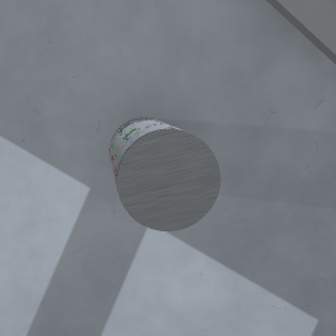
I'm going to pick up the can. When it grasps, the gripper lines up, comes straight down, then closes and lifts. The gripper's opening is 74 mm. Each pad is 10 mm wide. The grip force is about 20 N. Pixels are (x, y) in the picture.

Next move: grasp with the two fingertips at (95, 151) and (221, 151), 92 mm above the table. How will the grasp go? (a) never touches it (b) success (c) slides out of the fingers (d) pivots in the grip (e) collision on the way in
b
